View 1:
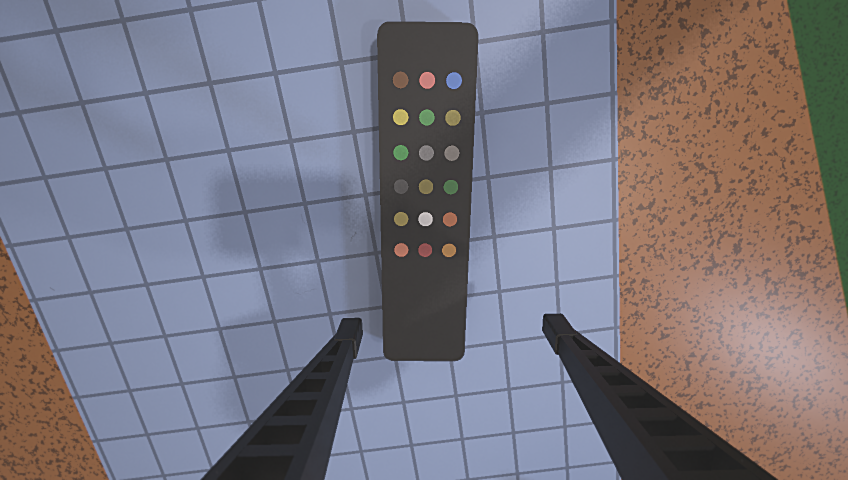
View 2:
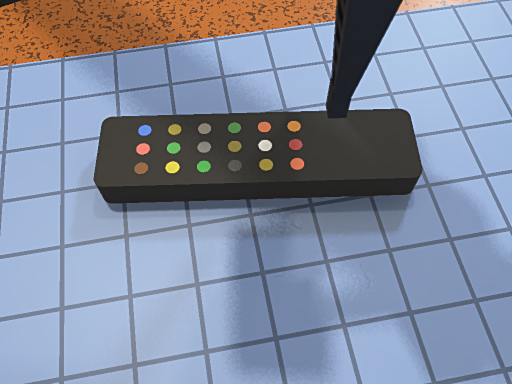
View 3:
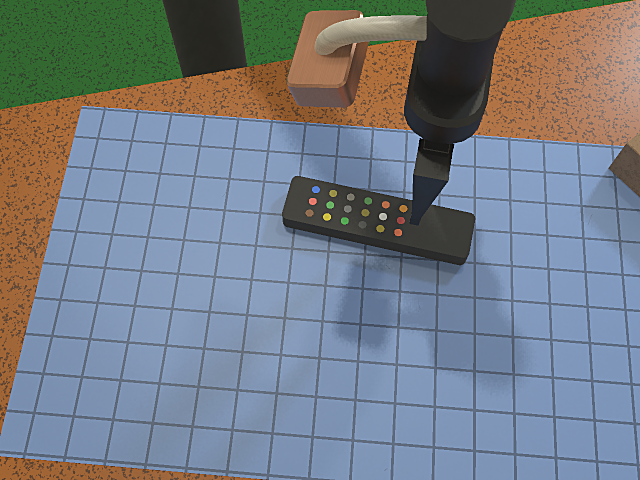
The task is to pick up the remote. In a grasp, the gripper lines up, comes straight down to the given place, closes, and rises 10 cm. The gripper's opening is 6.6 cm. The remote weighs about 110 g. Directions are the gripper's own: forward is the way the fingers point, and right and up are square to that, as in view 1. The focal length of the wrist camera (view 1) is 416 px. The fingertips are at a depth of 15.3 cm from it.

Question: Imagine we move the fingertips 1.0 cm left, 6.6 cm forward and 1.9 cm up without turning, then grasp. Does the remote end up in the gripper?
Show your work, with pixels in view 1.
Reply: Open fingertips: (357, 230) and (487, 227)
Their height above the table: 1.3 cm
Way in: clear.
The fingers overlap it by 0.5 cm from their tips.
Width at the pads: 4.4 cm
Once gripped, the pads press on it head-on.
Weight: about 110 g
Center of mass: (425, 207), 1.0 cm horizontally from the middle of where it's gripped
The pads can hold that.
Answer: Yes.

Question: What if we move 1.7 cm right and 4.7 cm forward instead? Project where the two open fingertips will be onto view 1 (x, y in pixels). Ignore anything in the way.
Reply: (411, 278) and (550, 275)

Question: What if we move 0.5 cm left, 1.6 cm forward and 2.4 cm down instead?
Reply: (359, 361) and (516, 357)

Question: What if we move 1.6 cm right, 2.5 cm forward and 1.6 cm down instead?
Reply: (409, 331) and (560, 327)

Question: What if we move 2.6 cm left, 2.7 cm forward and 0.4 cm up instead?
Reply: (309, 290) and (464, 286)

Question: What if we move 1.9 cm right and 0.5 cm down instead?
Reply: (413, 338) and (591, 334)

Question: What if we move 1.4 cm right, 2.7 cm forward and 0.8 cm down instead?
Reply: (403, 312) and (554, 309)

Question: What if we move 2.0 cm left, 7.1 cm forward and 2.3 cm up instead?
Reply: (339, 220) and (467, 218)
